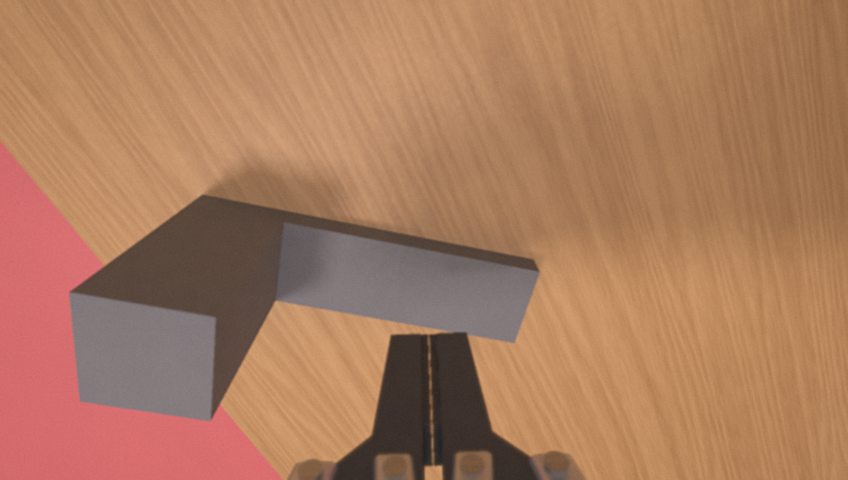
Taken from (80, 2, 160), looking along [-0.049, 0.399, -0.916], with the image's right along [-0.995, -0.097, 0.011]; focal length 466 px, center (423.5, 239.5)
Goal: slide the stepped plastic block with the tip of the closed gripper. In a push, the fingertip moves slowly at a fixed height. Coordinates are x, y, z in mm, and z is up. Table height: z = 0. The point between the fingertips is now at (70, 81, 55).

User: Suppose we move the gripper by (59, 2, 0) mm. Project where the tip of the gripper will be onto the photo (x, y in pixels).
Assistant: (210, 342)

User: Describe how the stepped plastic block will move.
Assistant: It slides along with almost no turn.
